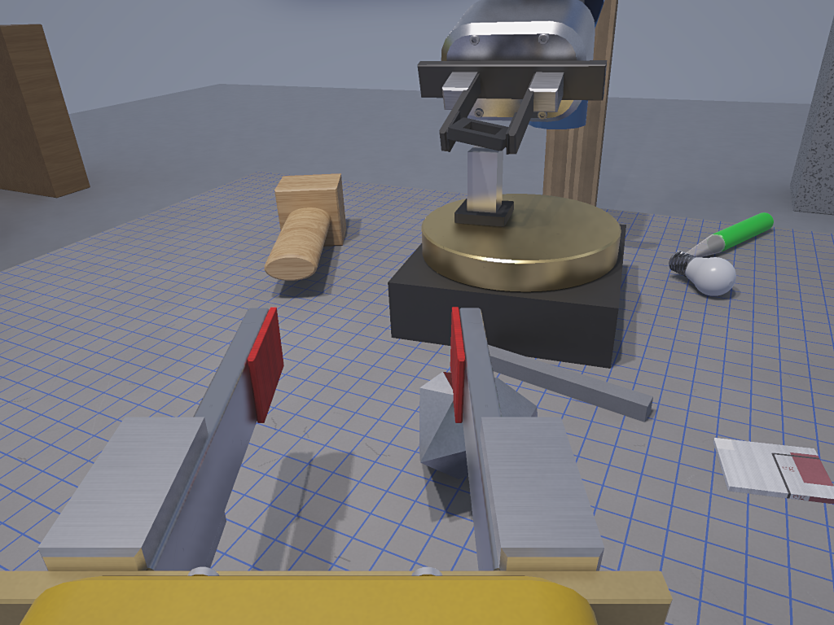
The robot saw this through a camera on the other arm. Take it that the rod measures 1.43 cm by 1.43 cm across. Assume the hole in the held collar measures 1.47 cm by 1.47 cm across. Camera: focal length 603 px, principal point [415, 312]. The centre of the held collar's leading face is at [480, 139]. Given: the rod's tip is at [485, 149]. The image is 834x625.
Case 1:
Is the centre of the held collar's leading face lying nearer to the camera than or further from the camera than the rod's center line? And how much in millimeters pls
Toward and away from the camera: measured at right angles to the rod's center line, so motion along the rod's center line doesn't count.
nearer, 16 mm
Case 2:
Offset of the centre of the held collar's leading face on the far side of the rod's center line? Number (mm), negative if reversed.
-16
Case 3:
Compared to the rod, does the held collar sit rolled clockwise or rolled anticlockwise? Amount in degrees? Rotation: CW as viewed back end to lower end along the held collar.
clockwise, 1 degree
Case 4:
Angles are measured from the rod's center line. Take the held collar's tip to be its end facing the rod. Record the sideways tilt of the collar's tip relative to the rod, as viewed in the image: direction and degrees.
Left, 10°
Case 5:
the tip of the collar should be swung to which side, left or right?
right
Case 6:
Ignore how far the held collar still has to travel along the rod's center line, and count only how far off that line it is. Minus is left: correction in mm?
2 mm
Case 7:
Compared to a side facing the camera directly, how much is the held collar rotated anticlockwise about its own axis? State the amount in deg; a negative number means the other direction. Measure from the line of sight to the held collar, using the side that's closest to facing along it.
-12
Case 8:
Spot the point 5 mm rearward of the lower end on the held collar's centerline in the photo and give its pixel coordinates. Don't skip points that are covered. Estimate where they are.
[482, 128]
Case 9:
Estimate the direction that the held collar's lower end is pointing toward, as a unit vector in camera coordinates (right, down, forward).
[-0.13, 0.85, 0.51]
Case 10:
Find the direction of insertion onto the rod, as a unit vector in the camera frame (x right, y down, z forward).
[0.04, 0.88, 0.47]
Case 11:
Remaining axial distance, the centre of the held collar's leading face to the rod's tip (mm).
8 mm
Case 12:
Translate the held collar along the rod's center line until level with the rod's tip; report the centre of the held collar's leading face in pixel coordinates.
[480, 157]
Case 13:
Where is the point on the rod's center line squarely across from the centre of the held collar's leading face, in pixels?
[486, 131]
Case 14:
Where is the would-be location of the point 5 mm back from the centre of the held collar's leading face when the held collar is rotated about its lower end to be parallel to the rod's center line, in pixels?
[480, 127]
